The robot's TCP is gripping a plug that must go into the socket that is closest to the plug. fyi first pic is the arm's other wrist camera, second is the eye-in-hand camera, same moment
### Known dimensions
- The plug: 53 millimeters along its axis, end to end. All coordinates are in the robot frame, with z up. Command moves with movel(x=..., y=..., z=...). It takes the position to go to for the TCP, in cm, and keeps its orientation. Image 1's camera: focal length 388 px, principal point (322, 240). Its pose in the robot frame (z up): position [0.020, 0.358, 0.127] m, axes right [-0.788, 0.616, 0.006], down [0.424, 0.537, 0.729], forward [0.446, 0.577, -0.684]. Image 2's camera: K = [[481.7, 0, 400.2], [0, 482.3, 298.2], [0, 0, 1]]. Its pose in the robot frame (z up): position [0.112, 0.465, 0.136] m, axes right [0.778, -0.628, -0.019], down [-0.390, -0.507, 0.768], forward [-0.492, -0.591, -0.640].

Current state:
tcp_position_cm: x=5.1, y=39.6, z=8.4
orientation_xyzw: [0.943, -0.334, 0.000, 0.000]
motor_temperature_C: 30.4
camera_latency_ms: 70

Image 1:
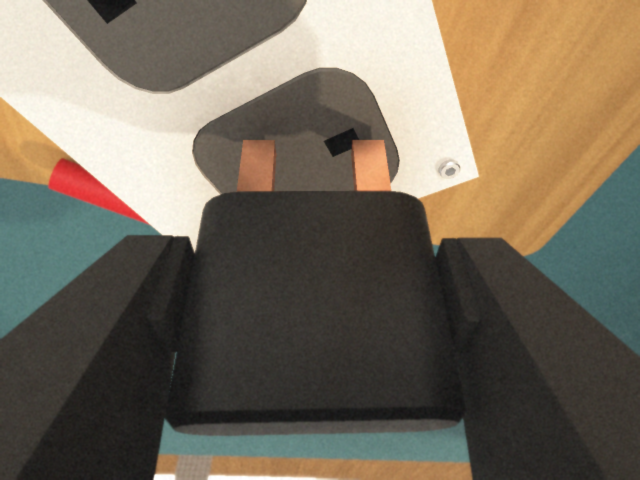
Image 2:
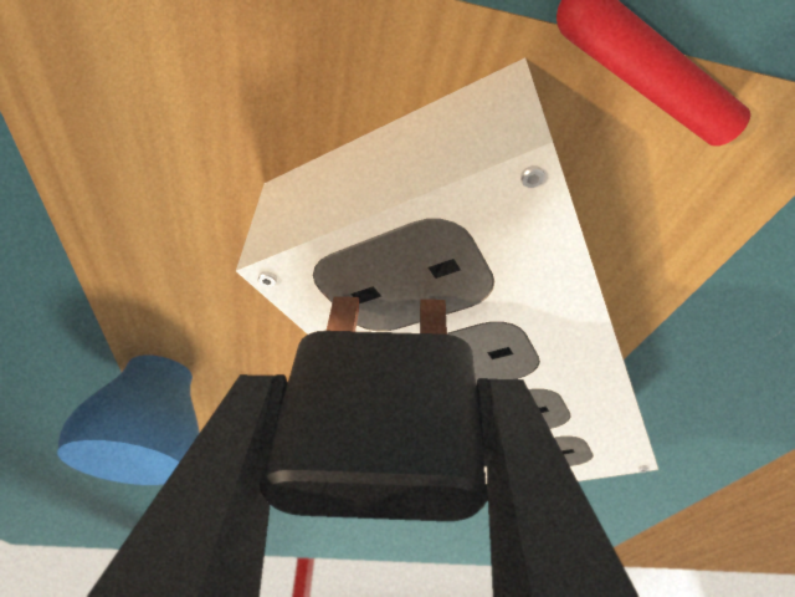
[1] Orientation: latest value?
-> [0.943, -0.334, 0.000, 0.000]
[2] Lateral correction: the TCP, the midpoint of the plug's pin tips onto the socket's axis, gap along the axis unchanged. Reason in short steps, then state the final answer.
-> Now at x=5.1, y=39.6, z=8.4
Move by x=0.6, y=0.2, z=0.0
x: 5.1 + 0.6 = 5.7
y: 39.6 + 0.2 = 39.8
z: 8.4 + 0.0 = 8.4
Answer: movel(x=5.7, y=39.8, z=8.4)
